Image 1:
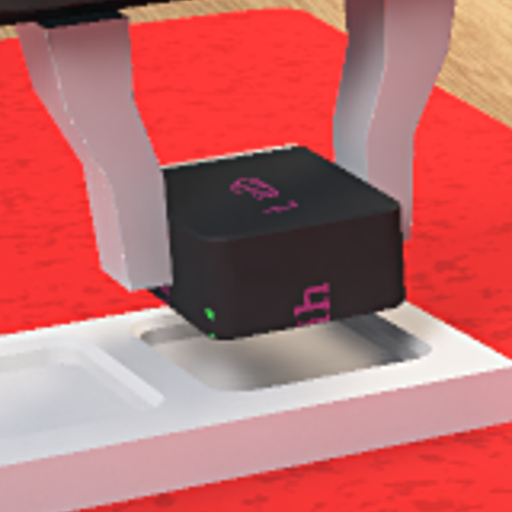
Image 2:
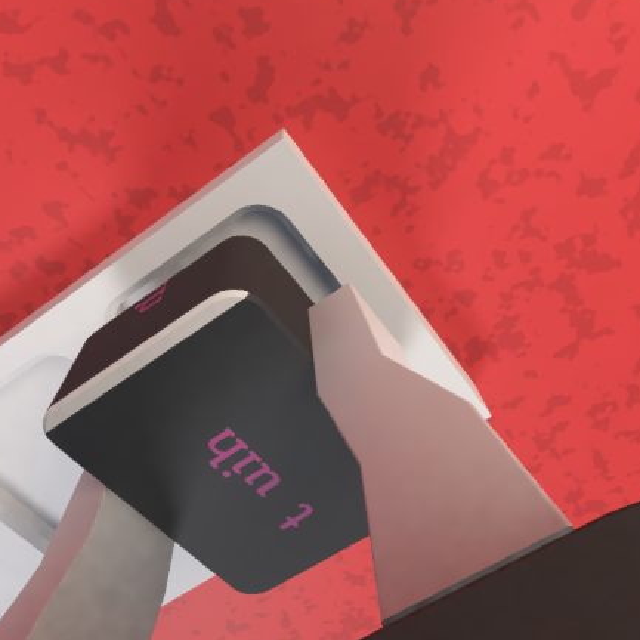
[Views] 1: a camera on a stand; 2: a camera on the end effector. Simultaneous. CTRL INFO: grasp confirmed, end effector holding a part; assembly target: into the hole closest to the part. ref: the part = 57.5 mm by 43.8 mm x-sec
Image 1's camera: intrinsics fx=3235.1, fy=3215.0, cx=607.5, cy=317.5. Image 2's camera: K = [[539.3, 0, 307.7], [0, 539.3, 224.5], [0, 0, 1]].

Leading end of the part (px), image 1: (263,287)
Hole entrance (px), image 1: (277,338)
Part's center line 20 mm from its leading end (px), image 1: (256,196)
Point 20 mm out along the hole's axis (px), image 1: (270,246)
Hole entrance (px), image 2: (264,356)
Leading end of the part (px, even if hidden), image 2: (250,383)
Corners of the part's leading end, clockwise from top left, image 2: (77,347), (246,227), (406,416), (253,506)
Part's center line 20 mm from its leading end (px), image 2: (245,458)
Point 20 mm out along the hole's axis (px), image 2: (260,416)
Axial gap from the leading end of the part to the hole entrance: 10.8 mm
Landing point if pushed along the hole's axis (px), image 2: (253,353)
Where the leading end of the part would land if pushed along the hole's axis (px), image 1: (267,337)
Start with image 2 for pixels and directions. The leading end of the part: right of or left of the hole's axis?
Left
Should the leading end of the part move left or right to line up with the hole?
Right
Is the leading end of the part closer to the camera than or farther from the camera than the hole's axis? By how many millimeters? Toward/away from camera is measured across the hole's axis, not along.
Closer, 0.6 mm
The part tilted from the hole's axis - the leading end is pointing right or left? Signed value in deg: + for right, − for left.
-1.2
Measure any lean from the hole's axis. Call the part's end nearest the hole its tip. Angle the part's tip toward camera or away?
away
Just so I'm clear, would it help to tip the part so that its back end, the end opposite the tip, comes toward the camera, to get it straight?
Yes
